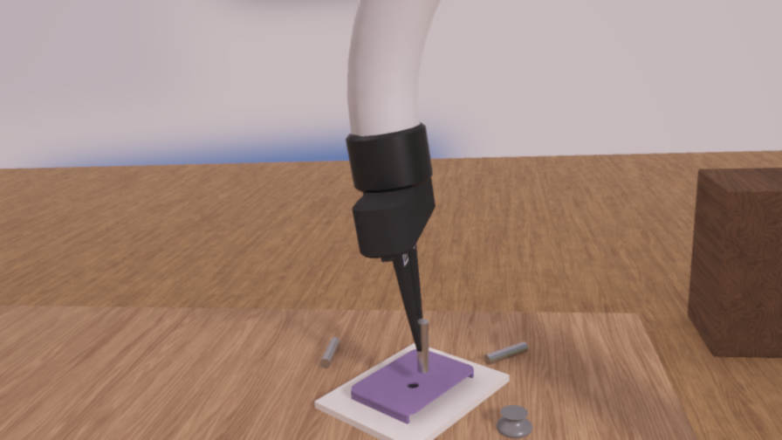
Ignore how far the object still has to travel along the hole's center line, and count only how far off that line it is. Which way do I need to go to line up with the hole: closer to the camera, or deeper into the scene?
Deeper into the scene.
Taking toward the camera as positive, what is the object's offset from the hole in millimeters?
2.8 mm
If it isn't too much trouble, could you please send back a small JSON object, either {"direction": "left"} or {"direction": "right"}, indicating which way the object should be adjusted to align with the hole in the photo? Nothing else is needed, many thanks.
{"direction": "left"}
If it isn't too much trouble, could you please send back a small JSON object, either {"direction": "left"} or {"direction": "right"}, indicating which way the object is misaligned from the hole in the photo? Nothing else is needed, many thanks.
{"direction": "right"}
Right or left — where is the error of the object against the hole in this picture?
Right
